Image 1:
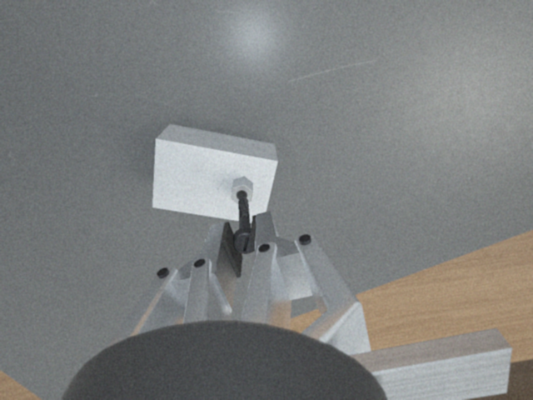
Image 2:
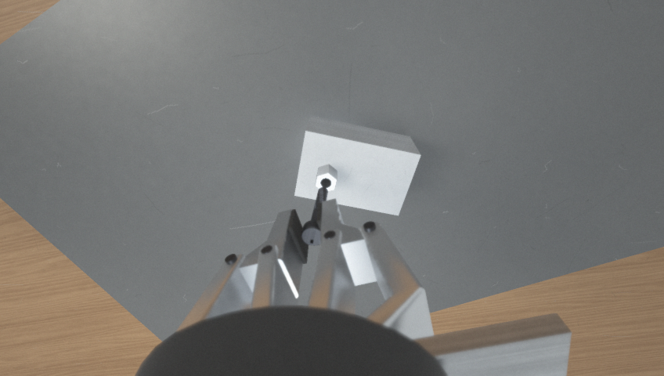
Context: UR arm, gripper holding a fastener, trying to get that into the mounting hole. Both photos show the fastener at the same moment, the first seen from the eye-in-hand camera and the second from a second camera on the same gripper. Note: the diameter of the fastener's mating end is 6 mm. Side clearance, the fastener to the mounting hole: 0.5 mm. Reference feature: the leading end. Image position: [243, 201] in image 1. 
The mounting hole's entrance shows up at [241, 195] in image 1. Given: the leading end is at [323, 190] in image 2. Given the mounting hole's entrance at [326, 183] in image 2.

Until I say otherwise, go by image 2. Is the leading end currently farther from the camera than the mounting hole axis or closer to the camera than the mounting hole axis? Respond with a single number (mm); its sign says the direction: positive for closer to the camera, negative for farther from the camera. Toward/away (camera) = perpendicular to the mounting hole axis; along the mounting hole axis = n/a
-0.7
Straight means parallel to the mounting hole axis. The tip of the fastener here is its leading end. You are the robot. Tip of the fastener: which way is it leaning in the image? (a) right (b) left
a
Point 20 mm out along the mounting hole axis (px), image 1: [240, 211]
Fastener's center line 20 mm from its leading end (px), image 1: [244, 218]
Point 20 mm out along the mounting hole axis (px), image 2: [324, 199]
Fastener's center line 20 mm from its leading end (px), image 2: [319, 209]
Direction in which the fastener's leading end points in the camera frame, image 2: [0.09, -0.49, 0.87]
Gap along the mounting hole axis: 8.9 mm
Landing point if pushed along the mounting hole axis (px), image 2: [324, 183]
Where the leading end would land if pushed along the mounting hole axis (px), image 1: [243, 194]
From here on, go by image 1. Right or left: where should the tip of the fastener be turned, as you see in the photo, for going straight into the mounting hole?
right
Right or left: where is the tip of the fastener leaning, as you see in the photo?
left
